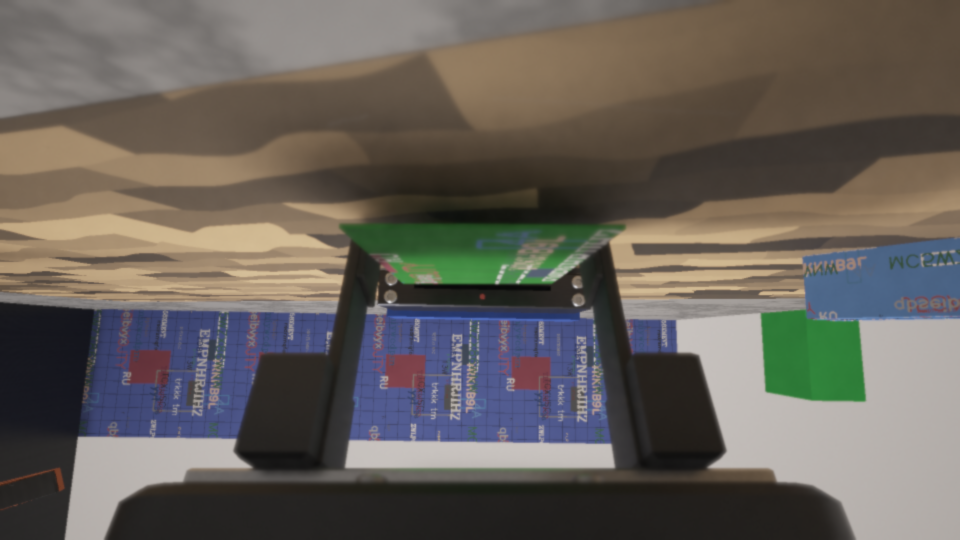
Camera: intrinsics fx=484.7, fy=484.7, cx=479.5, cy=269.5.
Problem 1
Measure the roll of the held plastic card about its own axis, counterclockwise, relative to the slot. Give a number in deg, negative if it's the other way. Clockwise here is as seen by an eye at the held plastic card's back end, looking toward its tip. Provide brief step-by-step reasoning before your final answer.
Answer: Across its tip, its midline runs from (406, 282) to (547, 282)
Matched to the slot, that would run from (406, 280) to (547, 283)
So it's rolled about 1° counterclockwise
Answer: 1

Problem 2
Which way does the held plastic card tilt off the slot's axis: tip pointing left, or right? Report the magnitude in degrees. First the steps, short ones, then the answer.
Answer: Tip at (477, 282)
50 mm back along its center line: (479, 258)
If it were straight, that would be at (477, 260)
The difference has a component of 2.9 px right
At about 3.83 px/mm, that's 2.9 / 3.83 = 0.8 mm
Its back end leans asin(0.8 / 50) = 1° that way, so its tip points left
Answer: left, 1°

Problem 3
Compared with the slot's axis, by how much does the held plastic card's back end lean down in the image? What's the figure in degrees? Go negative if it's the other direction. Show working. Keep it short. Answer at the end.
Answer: Tip at (477, 282)
50 mm back along its center line: (479, 258)
If it were straight, that would be at (477, 260)
The difference has a component of 1.7 px up in the image
At about 3.78 px/mm, that's 1.7 / 3.78 = 0.4 mm
Its back end leans asin(0.4 / 50) = 0° that way
Answer: 0

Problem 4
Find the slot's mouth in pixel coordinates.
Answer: (482, 287)

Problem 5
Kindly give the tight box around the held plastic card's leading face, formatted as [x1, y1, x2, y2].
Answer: [406, 280, 547, 283]

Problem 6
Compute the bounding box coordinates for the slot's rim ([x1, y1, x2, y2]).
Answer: [414, 283, 550, 291]

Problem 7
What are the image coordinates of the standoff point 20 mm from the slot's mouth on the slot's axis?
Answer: (482, 281)

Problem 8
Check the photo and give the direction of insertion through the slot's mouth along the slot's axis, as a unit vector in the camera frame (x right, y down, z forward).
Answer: [0.00, 0.14, 0.99]

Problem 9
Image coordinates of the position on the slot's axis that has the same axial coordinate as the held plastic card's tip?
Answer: (482, 281)

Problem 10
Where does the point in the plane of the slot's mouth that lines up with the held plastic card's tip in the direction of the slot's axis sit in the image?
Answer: (477, 287)
